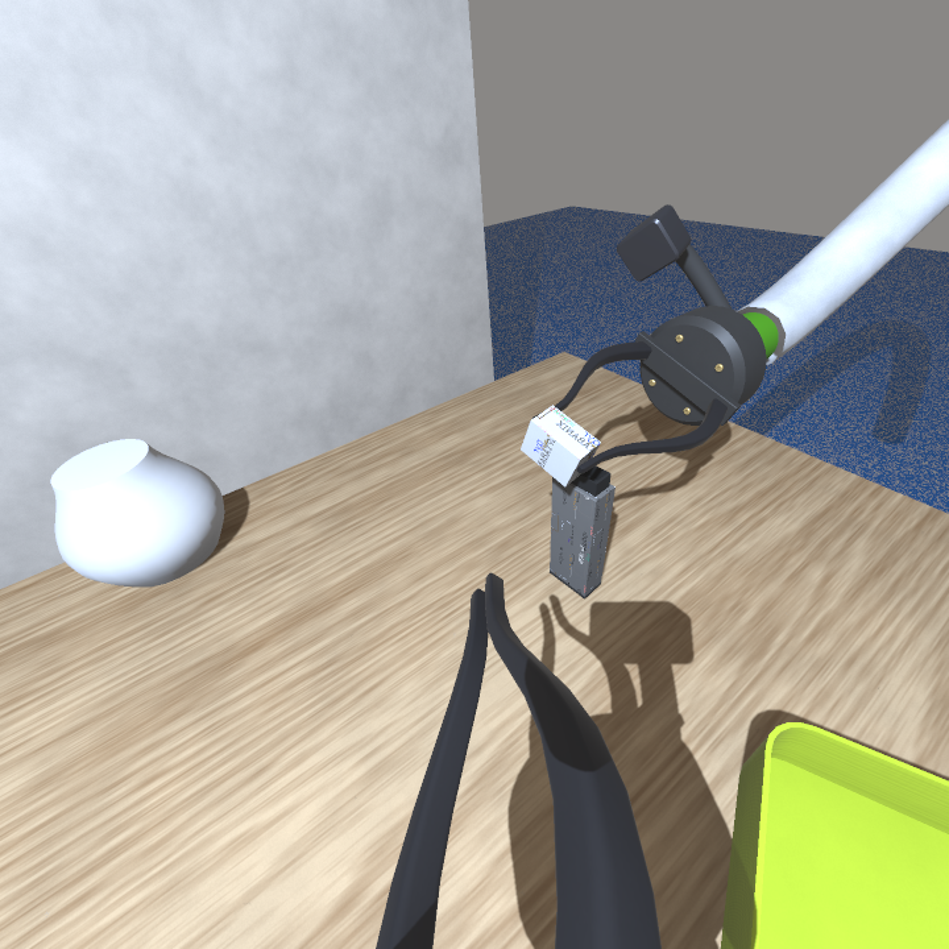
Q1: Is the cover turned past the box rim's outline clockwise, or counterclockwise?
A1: counterclockwise
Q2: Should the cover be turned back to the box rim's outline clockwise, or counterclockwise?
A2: clockwise
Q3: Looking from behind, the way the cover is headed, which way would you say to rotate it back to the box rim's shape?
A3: Clockwise.
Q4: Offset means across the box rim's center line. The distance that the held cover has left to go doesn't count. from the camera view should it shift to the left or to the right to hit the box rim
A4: to the right
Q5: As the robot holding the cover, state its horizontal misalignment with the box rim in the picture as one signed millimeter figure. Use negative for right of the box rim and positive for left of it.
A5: +19.6 mm
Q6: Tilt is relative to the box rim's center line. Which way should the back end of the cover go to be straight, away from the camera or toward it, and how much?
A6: Away from the camera, 11.2 degrees.
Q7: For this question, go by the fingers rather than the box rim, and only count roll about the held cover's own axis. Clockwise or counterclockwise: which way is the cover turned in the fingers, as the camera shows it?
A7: counterclockwise
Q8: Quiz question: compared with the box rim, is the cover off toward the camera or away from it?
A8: Toward it
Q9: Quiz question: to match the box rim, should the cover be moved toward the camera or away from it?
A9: Away from it
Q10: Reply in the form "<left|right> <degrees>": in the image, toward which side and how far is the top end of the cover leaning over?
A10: right 15.8
